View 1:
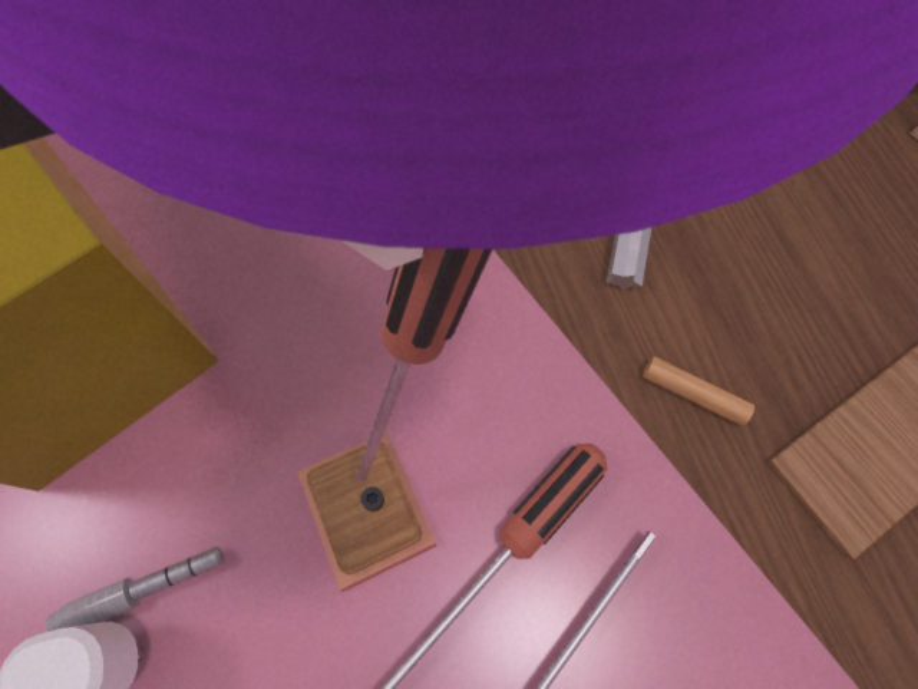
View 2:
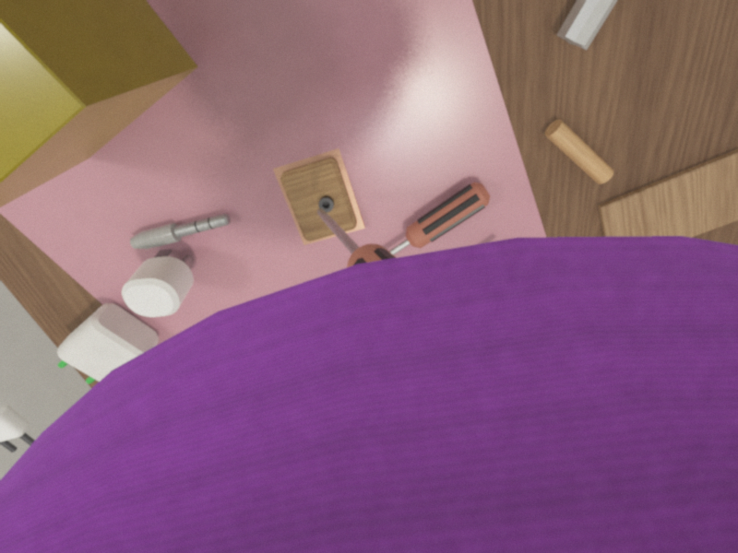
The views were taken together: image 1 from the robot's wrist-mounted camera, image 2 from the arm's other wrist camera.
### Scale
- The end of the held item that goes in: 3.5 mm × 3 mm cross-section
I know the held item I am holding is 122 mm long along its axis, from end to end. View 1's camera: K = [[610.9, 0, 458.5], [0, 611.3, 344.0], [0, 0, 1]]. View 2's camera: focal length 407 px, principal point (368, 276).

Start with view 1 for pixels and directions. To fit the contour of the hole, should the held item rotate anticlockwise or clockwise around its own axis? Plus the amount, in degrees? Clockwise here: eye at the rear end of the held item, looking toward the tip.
Unclear from this view: probably between 13 degrees clockwise and 20 degrees anticlockwise. A closer look or another angle would help.

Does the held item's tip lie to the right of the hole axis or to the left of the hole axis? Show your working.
Tip at (361, 477), hole at (371, 497)
Gap along the axis ≈ 18.3 mm
Pushed straight in, it lands at (369, 489)
Its miss has a component of 3.1 px to the left
Scale that way ≈ 2.95 px/mm
Offset = 3.1 / 2.95 = 1.1 mm
So: left

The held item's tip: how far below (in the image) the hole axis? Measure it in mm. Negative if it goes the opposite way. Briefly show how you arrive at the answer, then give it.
Tip at (361, 477), hole at (371, 497)
Gap along the axis ≈ 18.3 mm
Pushed straight in, it lands at (369, 489)
Its miss has a component of 8.4 px toward the top of the picture
Scale that way ≈ 2.99 px/mm
Offset = 8.4 / 2.99 = 2.8 mm
So: -2.8

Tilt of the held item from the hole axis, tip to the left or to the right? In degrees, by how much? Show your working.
Tip at (361, 477)
50 mm back along its center line: (389, 400)
If it were straight, that would be at (331, 428)
The difference has a component of 54.7 px to the right
At about 4.11 px/mm, that's 54.7 / 4.11 = 13.3 mm
Its rear end leans asin(13.3 / 50) = 15° that way, so its tip points to the left
So: 15 degrees left

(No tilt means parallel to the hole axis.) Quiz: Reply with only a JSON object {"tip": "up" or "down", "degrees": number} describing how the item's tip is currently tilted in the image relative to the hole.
{"tip": "down", "degrees": 9}
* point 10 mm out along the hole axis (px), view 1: (367, 491)
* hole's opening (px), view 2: (326, 205)
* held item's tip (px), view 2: (320, 211)
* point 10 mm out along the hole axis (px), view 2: (324, 211)
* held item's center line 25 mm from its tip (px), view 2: (331, 224)
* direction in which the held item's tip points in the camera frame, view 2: [-0.29, -0.34, 0.89]
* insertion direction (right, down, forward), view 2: [0.00, -0.47, 0.88]
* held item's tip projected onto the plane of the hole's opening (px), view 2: (324, 199)
